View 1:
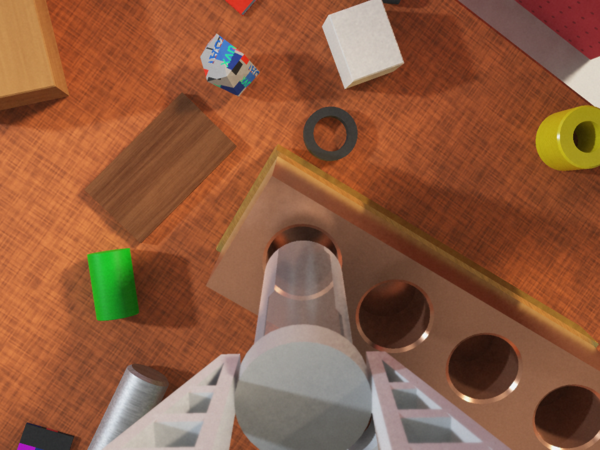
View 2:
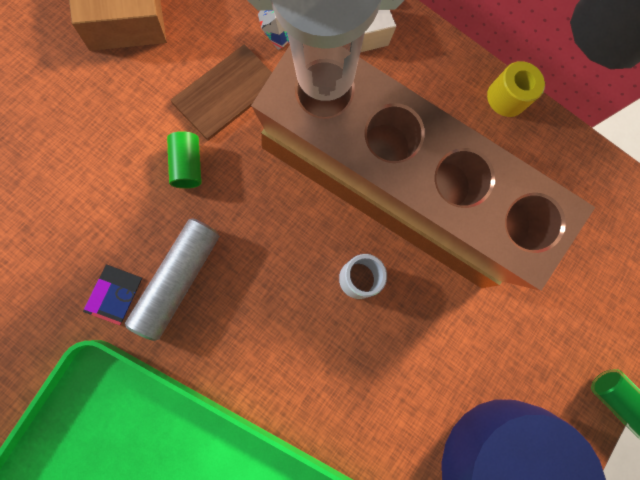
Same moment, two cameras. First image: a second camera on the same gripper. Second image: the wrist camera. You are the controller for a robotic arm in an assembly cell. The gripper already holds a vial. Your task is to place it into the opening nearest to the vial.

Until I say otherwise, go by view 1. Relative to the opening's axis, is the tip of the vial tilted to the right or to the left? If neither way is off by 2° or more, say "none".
none
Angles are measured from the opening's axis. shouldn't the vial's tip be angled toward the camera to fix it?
no
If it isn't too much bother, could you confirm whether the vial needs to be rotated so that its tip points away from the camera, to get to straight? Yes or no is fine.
Yes
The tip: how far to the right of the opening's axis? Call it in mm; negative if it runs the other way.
+1
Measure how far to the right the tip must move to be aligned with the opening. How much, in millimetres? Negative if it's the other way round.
-1
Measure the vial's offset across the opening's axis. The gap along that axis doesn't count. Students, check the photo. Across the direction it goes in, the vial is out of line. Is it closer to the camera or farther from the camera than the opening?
Closer
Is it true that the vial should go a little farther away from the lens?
Yes
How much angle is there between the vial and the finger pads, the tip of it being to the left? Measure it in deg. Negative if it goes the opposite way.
0
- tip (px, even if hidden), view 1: [303, 276]
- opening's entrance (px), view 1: [302, 262]
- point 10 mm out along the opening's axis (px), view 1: [302, 270]
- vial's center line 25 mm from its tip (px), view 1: [303, 304]
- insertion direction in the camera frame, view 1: [0.01, -0.23, 0.97]
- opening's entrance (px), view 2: [324, 88]
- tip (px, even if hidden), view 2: [325, 71]
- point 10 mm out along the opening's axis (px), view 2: [324, 81]
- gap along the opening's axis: 21 mm
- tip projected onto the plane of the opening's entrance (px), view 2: [325, 86]
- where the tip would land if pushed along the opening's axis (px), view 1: [303, 259]
